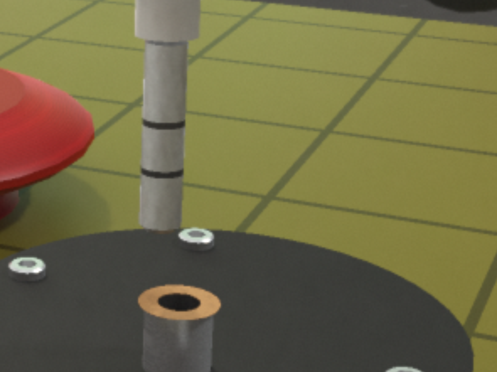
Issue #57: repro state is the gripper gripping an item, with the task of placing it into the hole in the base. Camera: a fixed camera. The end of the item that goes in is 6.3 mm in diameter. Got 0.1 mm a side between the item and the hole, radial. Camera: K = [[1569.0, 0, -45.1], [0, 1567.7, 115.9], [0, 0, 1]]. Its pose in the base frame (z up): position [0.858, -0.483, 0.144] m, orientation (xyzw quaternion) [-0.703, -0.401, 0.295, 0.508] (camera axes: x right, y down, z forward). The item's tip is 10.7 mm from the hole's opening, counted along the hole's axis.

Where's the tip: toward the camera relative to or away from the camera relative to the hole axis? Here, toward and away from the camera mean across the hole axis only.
away
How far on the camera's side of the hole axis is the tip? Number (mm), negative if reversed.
-3
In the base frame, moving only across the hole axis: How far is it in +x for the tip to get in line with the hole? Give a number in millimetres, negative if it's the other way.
+4
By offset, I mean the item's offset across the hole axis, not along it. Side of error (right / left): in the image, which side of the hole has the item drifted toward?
Left
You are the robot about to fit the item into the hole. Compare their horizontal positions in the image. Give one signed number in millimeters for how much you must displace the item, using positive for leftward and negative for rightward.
-3 mm
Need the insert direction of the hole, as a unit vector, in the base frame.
[0.00, 0.00, -1.00]
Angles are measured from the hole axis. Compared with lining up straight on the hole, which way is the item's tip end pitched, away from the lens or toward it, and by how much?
Toward the lens, 3°
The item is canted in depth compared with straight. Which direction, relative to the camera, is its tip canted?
Toward the camera
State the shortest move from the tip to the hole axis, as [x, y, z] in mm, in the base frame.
[4.0, 1.0, 0.0]
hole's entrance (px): (179, 302)
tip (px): (160, 229)
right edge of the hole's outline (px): (200, 303)
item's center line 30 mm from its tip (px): (166, 35)
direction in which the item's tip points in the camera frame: [0.00, 0.97, 0.25]
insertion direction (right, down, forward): [0.01, 0.95, 0.31]
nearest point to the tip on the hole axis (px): (181, 237)
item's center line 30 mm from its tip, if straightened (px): (166, 38)
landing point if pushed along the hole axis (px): (157, 294)
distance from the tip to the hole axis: 4 mm
